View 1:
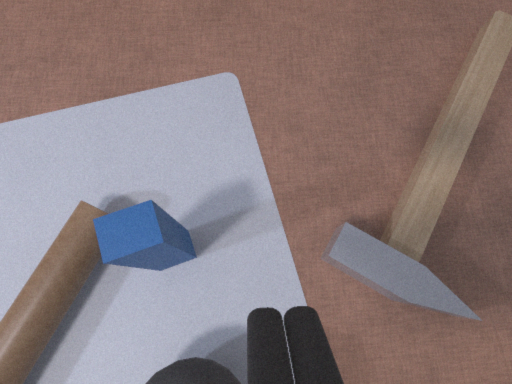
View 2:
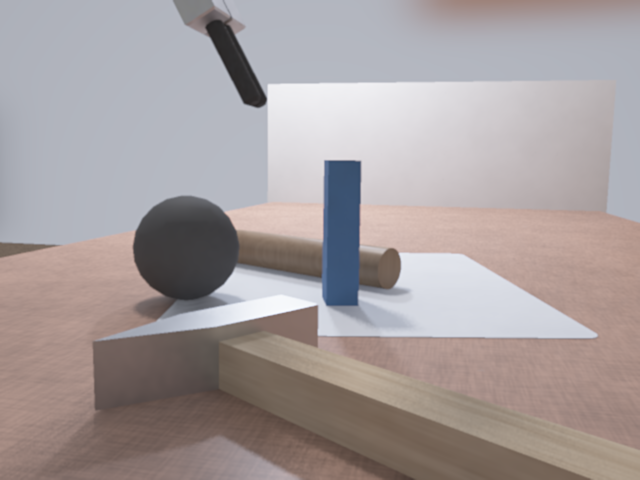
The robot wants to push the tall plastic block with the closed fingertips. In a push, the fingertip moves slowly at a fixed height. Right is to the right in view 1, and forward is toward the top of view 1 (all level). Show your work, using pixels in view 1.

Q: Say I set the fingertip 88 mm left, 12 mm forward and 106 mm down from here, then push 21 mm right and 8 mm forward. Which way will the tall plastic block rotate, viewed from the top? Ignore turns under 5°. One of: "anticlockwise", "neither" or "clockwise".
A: Center of mass: (157, 242)
Path: (130, 279) to (164, 266)
Looking along the push, its line passes 9 mm right of the center of mass.
Pushing on the right turns it counterclockwise.
Answer: anticlockwise
